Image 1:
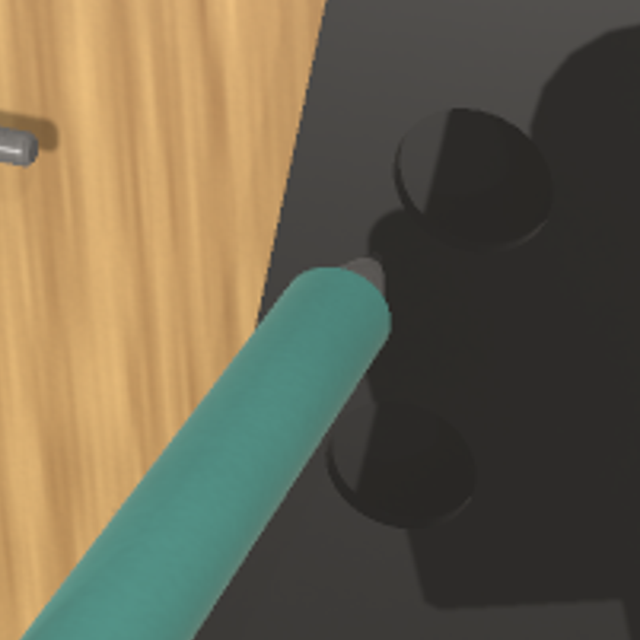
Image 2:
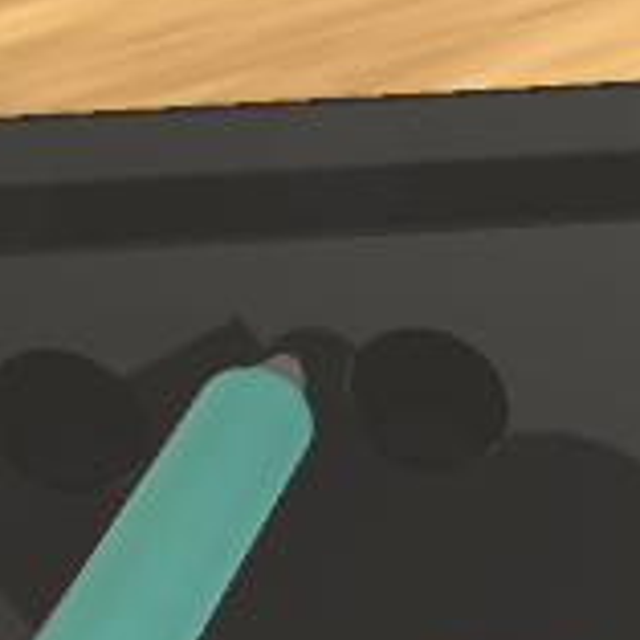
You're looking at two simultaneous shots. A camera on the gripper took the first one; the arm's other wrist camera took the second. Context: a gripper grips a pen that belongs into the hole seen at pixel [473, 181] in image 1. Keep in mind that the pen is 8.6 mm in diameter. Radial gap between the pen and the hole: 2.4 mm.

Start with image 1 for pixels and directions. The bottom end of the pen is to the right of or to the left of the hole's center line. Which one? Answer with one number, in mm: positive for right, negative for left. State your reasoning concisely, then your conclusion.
Leading end at (377, 257), hole at (473, 181)
Gap along the axis ≈ 2.0 mm
Pushed straight in, it lands at (383, 248)
Its miss has a component of 102.4 px left
Scale that way ≈ 11.6 px/mm
Offset = 102.4 / 11.6 = 8.8 mm
So: -8.8

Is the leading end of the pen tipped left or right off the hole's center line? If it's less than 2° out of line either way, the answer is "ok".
ok

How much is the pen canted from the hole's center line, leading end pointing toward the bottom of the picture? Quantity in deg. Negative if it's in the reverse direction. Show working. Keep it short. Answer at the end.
Leading end at (377, 257)
50 mm back along its center line: (178, 540)
If it were straight, that would be at (169, 552)
The difference has a component of 11.2 px toward the top of the picture
At about 12.73 px/mm, that's 11.2 / 12.73 = 0.9 mm
Its tail end leans asin(0.9 / 50) = 1° that way, so its leading end points toward the bottom of the picture
So: 1

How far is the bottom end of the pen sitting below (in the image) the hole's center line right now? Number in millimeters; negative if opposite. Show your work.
Leading end at (377, 257), hole at (473, 181)
Gap along the axis ≈ 2.0 mm
Pushed straight in, it lands at (383, 248)
Its miss has a component of 65.7 px toward the bottom of the picture
Scale that way ≈ 10.79 px/mm
Offset = 65.7 / 10.79 = 6.1 mm
So: 6.1

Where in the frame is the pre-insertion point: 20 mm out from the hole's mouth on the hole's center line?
(408, 278)

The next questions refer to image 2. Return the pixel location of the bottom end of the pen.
(295, 353)

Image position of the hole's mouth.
(426, 401)

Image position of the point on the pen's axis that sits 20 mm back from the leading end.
(226, 464)

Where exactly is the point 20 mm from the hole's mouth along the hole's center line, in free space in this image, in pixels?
(364, 512)

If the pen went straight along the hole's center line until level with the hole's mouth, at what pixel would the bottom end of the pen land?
(302, 343)

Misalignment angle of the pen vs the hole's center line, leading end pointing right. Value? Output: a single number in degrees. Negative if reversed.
-1

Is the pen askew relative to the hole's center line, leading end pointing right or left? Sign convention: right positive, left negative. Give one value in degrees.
-1

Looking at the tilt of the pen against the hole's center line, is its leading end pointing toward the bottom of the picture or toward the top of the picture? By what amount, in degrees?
0°

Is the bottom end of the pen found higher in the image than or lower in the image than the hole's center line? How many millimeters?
Higher, 5.5 mm

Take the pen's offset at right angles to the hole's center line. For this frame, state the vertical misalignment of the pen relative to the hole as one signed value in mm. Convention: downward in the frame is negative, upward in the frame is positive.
+5.5 mm
